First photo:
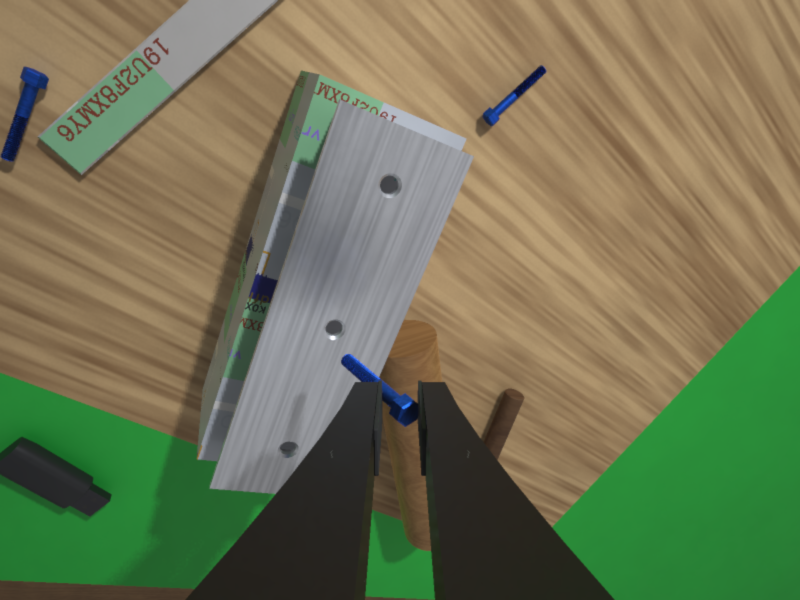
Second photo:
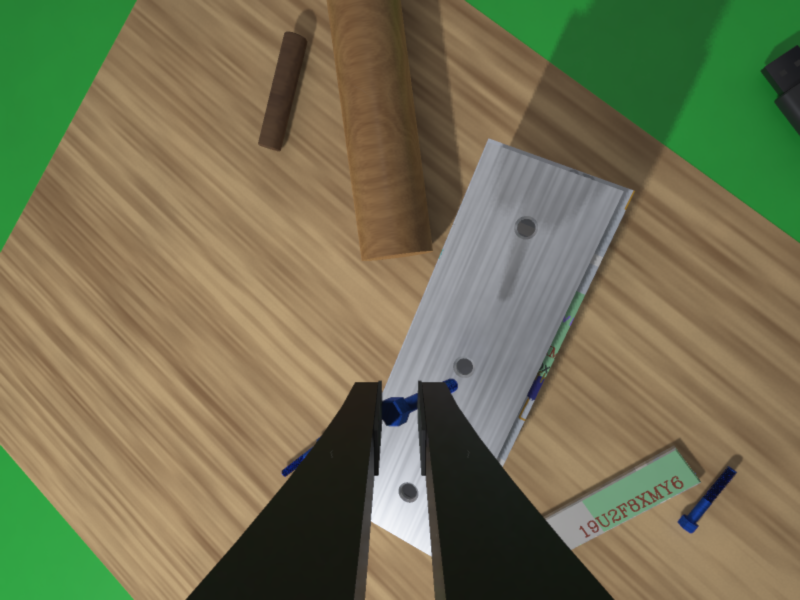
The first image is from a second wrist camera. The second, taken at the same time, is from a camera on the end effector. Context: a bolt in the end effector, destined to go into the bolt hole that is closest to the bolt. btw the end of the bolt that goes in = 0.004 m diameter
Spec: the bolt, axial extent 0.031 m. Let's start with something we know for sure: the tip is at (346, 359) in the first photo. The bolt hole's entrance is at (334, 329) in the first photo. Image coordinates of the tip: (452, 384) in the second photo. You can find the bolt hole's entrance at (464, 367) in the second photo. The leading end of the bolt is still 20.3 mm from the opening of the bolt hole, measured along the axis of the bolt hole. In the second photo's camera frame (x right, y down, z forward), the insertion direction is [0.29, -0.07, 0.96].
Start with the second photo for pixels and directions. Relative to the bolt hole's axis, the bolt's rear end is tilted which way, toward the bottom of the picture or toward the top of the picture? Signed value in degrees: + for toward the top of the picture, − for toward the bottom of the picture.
-1
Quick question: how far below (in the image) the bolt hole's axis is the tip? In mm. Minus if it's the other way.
+1
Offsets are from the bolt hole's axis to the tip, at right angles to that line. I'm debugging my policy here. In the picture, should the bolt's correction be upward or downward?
Upward
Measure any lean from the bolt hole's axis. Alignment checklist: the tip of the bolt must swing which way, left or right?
left
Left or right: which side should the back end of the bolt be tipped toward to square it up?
Right
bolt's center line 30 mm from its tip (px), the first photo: (408, 412)
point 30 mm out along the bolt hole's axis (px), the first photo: (354, 381)
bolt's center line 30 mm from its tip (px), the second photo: (391, 413)
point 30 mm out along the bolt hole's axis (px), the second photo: (445, 389)
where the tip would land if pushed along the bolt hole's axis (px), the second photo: (464, 370)
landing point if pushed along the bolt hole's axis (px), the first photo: (334, 326)
